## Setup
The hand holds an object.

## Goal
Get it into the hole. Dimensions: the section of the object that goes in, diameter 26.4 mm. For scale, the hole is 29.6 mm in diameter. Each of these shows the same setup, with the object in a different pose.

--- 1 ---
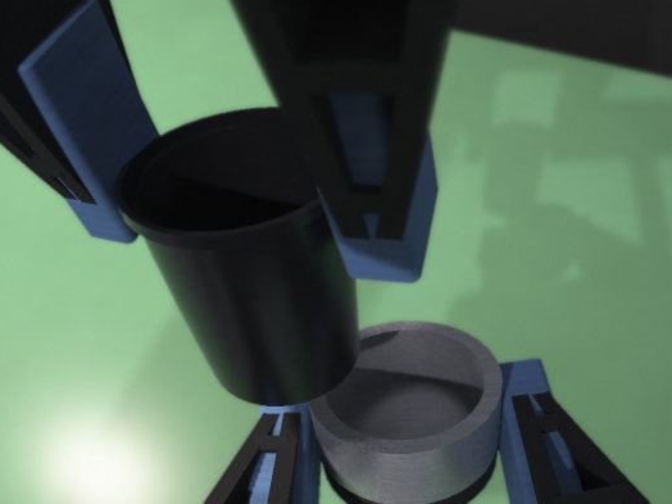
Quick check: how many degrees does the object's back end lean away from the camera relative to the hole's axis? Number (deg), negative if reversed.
-6
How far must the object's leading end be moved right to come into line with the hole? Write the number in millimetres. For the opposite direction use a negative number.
20.2
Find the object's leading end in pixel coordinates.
(284, 348)

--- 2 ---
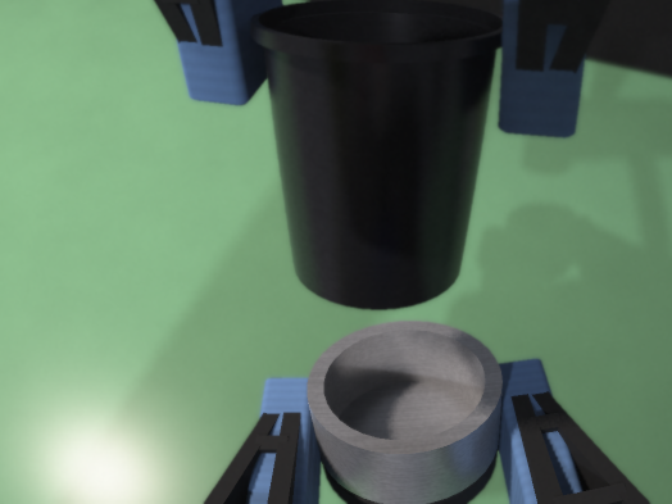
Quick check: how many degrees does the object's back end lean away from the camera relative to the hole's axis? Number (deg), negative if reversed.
1
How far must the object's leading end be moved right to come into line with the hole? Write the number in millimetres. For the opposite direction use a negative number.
2.8
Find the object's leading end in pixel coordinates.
(377, 260)

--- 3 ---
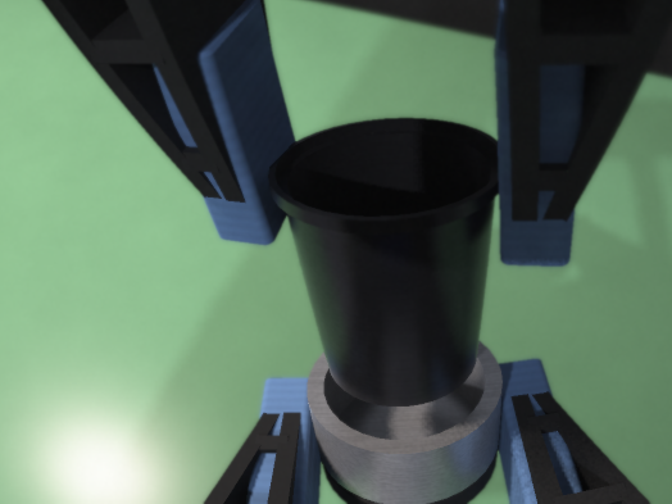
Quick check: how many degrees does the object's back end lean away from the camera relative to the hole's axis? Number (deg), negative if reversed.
0
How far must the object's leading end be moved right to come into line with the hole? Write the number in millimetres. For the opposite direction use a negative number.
0.0
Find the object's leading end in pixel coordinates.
(402, 353)

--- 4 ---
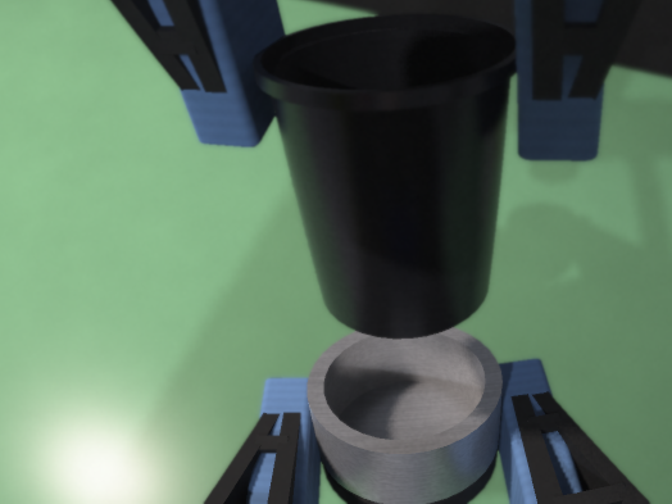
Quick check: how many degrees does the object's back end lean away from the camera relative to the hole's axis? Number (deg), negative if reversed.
-2
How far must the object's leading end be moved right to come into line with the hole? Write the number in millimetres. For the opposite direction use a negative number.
-1.3
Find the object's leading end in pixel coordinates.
(405, 282)

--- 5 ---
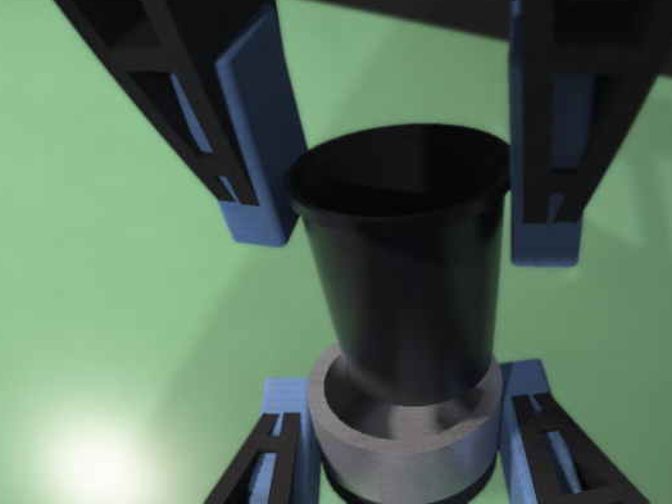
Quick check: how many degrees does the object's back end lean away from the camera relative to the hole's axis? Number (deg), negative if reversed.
1
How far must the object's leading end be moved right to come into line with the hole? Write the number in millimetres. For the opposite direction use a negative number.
-3.0
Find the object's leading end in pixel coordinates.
(418, 355)

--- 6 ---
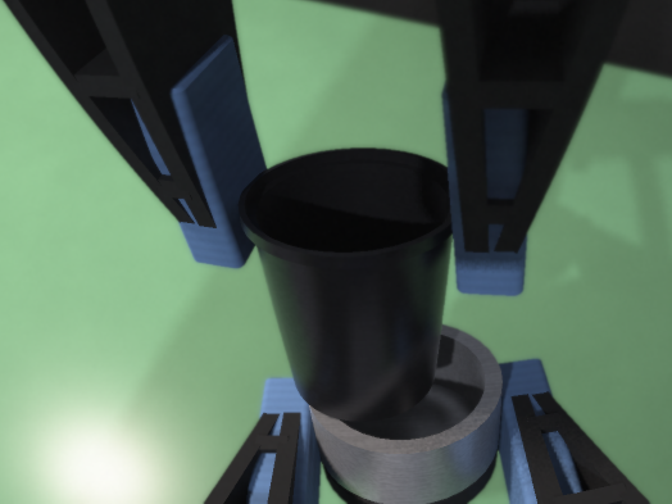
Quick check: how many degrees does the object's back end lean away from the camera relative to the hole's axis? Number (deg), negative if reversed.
-1
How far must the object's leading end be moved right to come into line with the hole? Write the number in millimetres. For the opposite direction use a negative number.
7.1
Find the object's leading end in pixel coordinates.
(364, 370)

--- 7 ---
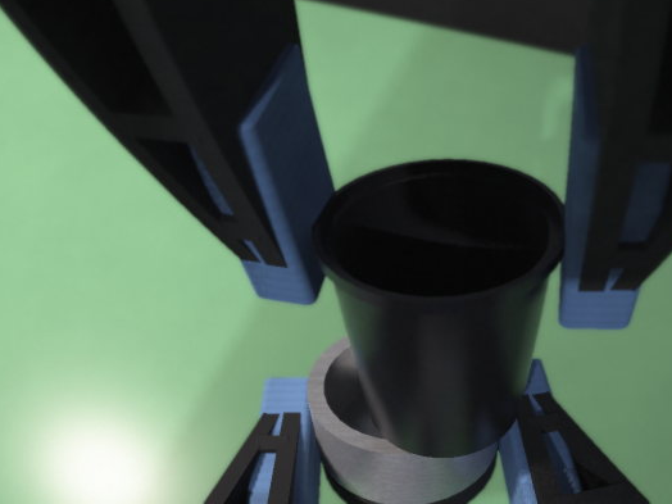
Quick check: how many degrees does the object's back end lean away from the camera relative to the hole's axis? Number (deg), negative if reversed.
-3
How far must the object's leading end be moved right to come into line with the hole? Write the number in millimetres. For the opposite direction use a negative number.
-7.0
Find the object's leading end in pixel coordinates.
(444, 397)

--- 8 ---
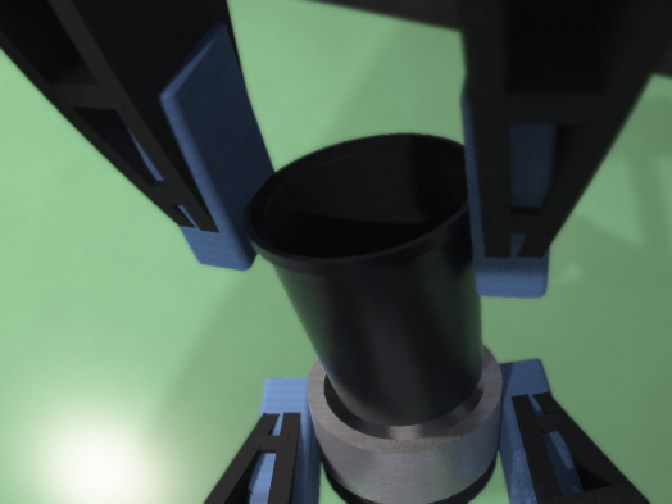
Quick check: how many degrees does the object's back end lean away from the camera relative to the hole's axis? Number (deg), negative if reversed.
-2
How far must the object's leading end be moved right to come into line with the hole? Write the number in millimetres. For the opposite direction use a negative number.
-0.9
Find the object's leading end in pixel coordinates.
(408, 369)
